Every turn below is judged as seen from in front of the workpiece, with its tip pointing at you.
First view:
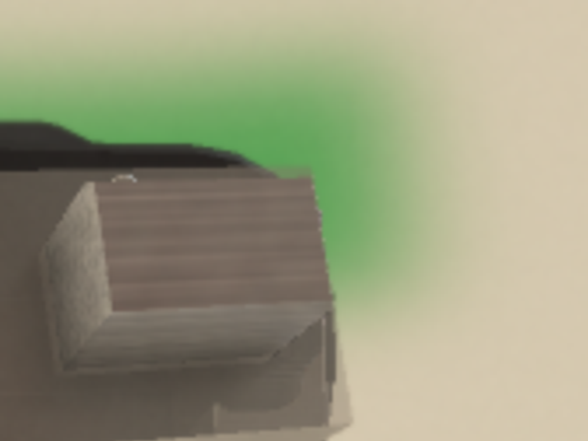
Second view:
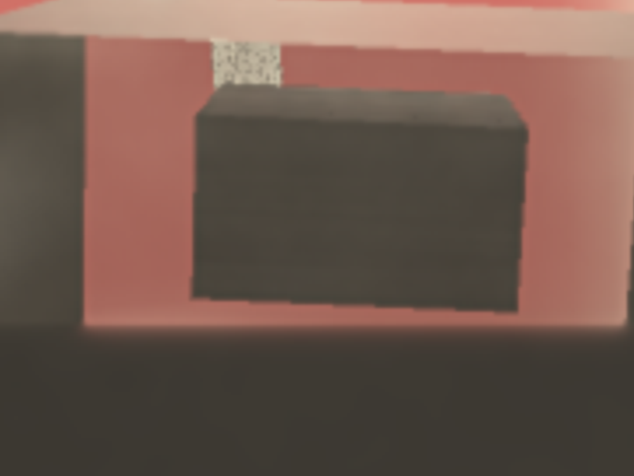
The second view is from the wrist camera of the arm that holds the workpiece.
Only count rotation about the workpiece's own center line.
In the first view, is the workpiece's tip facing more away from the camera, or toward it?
Toward
